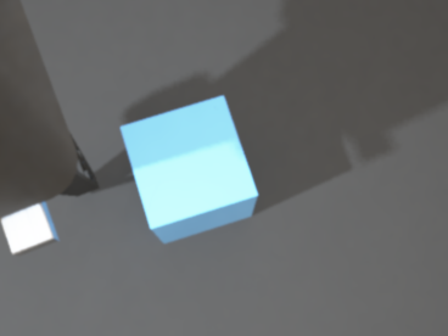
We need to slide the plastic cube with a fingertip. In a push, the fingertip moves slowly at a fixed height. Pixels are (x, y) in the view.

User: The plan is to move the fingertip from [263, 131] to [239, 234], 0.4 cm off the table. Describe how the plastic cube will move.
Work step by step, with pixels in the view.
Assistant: In the view, it goes mostly down.
The center of mass is at [191, 175]. Projected to the push's height, it's at [193, 185].
The push's line passes right of the center of mass.
Pushing down, right of the center of mass, turns it clockwise.
Answer: It slides, and turns clockwise by about 25° (seen from above).
